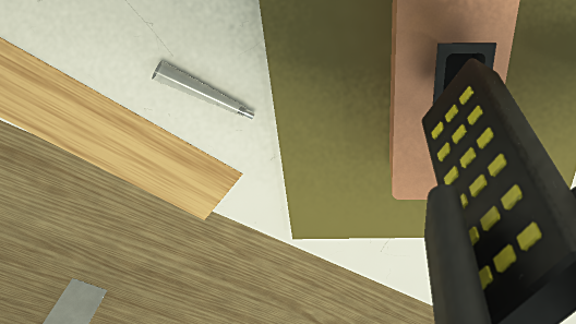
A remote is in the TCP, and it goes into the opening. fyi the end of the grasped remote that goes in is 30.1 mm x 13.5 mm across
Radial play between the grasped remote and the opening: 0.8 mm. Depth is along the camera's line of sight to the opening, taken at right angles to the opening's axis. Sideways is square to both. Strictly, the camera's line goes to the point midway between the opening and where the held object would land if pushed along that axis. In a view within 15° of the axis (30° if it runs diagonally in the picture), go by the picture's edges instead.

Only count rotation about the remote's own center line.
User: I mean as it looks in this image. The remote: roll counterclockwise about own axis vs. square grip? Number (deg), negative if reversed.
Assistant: -32

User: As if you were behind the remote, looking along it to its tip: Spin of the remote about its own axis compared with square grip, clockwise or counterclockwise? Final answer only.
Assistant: clockwise

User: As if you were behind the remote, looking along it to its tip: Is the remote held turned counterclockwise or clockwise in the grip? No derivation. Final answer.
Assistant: clockwise
